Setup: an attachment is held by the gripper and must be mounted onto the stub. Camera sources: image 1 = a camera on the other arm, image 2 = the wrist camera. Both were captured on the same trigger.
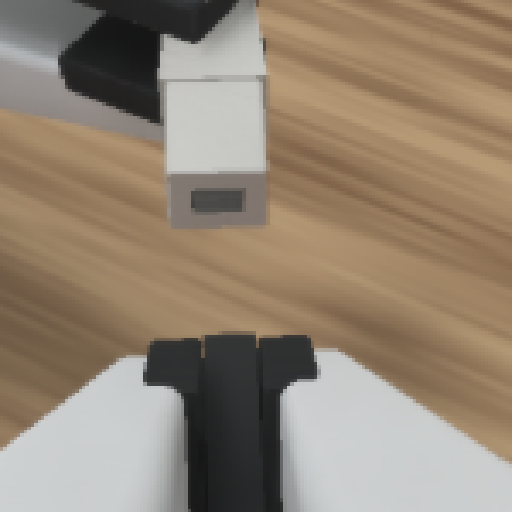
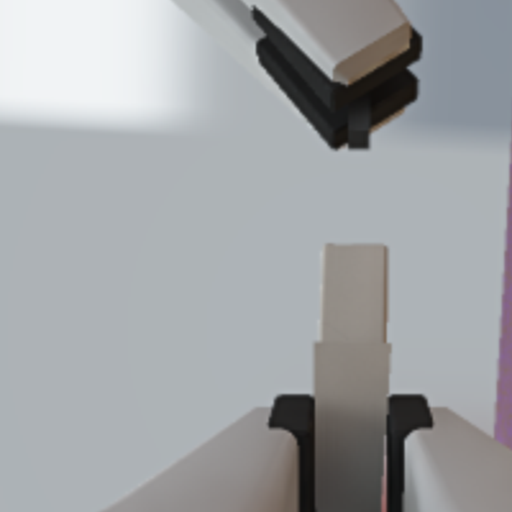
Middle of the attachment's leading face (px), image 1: (217, 201)
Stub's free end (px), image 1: (230, 343)
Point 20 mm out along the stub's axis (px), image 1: (226, 216)
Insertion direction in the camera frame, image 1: [0.05, 0.71, -0.70]
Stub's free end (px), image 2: (359, 139)
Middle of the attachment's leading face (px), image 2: (355, 261)
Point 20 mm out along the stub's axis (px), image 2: (359, 253)
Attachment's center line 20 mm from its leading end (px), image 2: (351, 386)
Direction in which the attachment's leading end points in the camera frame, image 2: [0.02, -0.91, 0.40]
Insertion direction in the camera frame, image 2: [-0.01, -0.92, 0.40]
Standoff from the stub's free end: 22.0 mm
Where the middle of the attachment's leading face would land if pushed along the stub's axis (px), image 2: (354, 136)
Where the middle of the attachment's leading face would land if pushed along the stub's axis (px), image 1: (221, 339)

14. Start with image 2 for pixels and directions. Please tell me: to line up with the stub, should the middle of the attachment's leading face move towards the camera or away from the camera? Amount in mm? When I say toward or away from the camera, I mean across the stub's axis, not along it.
0.9 mm away

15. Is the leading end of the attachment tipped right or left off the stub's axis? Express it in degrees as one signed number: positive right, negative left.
1

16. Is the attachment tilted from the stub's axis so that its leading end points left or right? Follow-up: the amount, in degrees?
1° right

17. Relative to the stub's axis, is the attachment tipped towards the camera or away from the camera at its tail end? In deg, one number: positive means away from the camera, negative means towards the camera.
0

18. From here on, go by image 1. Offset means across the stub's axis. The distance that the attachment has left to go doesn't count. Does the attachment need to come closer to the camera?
No.
